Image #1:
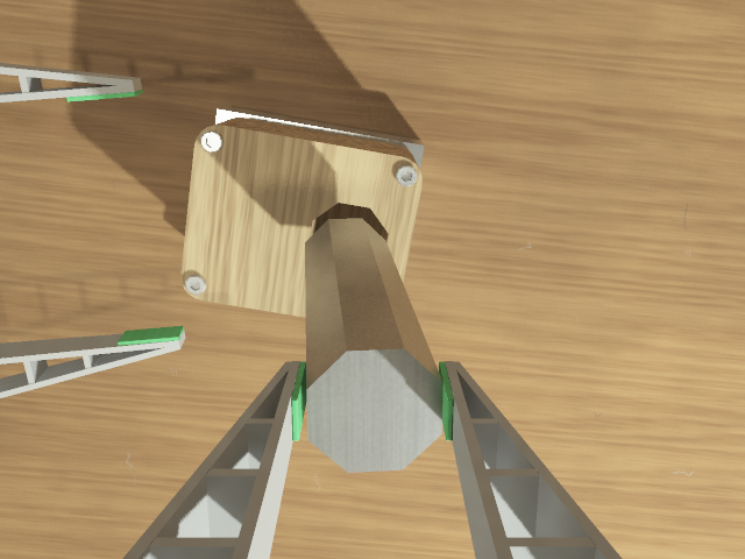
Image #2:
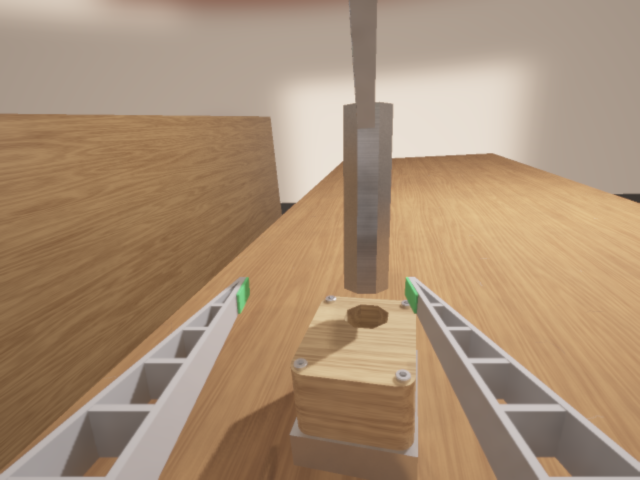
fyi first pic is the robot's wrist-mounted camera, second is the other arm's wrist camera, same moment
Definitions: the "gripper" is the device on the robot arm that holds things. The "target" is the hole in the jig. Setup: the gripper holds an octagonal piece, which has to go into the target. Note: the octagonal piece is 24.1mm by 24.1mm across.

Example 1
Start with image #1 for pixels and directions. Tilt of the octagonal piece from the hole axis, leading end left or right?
left

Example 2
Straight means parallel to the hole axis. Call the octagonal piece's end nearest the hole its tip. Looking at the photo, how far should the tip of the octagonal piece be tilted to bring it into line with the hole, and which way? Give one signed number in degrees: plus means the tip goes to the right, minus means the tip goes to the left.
5°

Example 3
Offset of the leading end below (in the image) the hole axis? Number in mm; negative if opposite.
0.1

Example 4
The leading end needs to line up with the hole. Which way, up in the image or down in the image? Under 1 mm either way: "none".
none

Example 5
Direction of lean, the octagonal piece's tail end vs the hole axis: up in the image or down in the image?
down

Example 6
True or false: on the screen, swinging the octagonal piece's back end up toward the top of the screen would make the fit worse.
False
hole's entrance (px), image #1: (348, 242)
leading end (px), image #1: (345, 257)
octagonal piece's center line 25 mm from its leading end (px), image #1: (351, 285)
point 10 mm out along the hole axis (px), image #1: (346, 249)
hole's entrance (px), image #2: (366, 315)
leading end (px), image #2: (365, 285)
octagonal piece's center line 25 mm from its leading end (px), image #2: (366, 242)
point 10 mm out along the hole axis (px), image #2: (365, 300)
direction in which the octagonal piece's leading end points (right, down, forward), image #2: [0.02, 0.97, 0.24]
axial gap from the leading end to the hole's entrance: 19.8 mm
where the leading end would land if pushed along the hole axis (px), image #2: (366, 315)
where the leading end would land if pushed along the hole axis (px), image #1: (347, 242)

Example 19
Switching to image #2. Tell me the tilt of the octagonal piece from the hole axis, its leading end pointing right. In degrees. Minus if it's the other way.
-2
